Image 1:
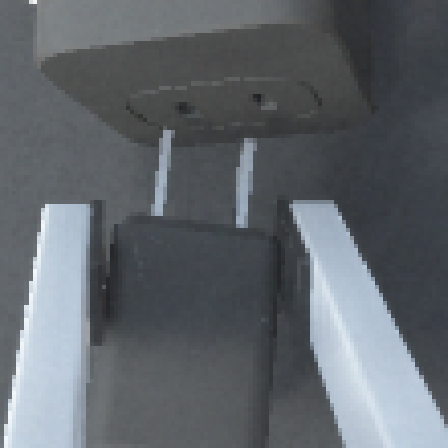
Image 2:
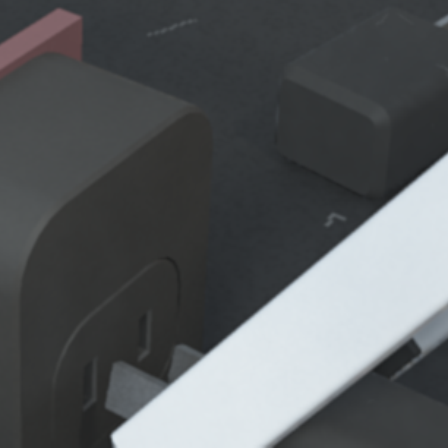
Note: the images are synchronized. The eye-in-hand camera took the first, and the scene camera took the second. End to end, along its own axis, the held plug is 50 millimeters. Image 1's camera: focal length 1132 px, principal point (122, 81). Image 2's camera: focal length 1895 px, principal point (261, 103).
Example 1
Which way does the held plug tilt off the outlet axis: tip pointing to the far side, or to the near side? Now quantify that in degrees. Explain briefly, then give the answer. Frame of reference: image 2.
If it were straight, the held plug would be seen about 65° from end-on
It's seen about 56° from end-on
Its back end leans 65 - 56 = 9° to the near side, so its tip points to the far side
Answer: Far side, 9 degrees

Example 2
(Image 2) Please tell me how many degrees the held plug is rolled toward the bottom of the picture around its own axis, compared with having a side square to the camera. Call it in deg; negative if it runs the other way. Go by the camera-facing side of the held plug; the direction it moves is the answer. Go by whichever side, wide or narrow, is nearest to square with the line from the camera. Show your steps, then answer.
Across its tip, its midline runs from (138, 395) to (146, 352)
Square to the camera, that would run from (131, 395) to (153, 353)
So it's rolled about 27° toward the bottom of the picture
Answer: 27

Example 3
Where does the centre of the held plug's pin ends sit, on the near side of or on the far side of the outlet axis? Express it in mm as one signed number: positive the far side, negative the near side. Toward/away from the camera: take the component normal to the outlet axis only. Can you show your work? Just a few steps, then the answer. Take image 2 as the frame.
Image 2: tip at (142, 374), outlet at (118, 359)
Image 1: tip at (207, 138), outlet at (224, 105)
Let g be the gap along the axis, d the offset away from image 2's camera, and s the offset downward in image 2
s ≈ 0.4 mm
In image 2 it looks 3.8 mm out along the axis: 0.9 g + 0.44 d = 3.8
In image 1 it looks -2.8 mm across the axis (right is positive): 0.86 d - 0.52 s = -2.8
Solving: g = 5.7 mm, d = -3.0 mm
Answer: -3.0

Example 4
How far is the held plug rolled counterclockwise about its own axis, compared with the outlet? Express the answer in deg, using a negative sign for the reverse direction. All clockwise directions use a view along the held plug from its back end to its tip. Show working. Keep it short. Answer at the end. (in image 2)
Across its tip, its midline runs from (138, 395) to (146, 352)
Matched to the outlet, that would run from (143, 393) to (141, 355)
So it's rolled about 19° clockwise
Answer: -19

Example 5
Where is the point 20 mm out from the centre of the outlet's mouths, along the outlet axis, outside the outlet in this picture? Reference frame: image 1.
(229, 229)

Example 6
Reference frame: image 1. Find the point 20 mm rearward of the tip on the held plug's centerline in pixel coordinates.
(193, 263)

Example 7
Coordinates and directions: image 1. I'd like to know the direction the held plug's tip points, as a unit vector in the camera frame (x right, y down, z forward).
[0.13, -0.92, 0.36]

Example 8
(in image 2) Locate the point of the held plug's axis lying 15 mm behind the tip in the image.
(228, 417)

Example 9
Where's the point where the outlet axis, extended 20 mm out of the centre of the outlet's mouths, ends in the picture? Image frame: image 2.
(241, 416)

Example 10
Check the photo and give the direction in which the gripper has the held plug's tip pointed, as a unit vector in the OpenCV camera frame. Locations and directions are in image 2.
[-0.78, -0.29, 0.55]

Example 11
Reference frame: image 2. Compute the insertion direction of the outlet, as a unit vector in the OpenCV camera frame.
[-0.85, -0.32, 0.43]

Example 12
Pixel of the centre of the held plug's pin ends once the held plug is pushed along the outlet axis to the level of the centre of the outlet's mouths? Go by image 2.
(107, 358)

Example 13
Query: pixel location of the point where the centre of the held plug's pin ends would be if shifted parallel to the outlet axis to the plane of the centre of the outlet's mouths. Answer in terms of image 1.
(206, 103)

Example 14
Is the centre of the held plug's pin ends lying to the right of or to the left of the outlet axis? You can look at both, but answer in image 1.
Left

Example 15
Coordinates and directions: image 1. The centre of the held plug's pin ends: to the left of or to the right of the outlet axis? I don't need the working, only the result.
Left
